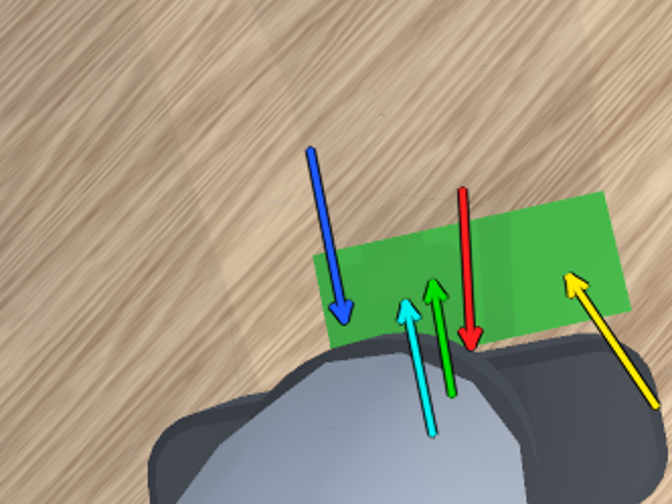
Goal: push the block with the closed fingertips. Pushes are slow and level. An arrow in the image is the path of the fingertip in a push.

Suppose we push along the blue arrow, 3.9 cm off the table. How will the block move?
It slides, and turns counterclockwise by about 25° (seen from above).
